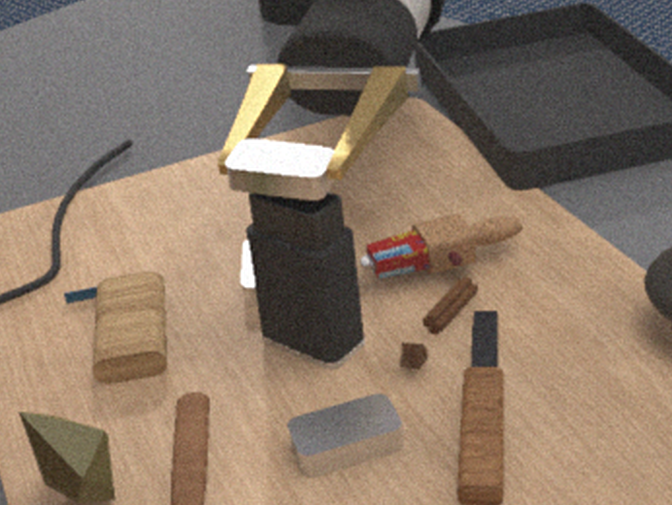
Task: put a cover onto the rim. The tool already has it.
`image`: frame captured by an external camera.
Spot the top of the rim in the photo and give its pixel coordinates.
(294, 196)

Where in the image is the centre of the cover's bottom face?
(282, 181)

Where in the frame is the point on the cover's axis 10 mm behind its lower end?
(281, 164)

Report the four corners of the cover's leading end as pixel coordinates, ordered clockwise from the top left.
(244, 161), (338, 172), (322, 201), (225, 190)

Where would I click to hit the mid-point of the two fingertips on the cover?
(277, 172)

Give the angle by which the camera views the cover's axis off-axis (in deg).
58 degrees

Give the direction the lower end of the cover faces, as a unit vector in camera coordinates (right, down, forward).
[0.04, 0.87, 0.50]

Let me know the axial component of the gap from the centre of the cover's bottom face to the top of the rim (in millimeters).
6.8 mm

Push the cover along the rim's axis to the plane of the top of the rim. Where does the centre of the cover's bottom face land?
(284, 192)

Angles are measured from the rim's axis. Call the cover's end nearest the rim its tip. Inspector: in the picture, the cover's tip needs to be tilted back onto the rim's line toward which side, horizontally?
Right

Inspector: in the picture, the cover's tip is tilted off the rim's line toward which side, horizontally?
Left

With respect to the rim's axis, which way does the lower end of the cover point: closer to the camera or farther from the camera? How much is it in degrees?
Farther, 3 degrees

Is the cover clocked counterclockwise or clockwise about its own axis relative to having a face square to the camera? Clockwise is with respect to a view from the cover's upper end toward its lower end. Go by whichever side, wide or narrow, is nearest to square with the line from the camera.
Clockwise

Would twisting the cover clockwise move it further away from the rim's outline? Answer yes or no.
No

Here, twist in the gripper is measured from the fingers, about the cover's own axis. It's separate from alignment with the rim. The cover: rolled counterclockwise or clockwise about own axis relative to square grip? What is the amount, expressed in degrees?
0 degrees

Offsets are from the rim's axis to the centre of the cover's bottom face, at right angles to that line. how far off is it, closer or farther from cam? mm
farther, 4.7 mm
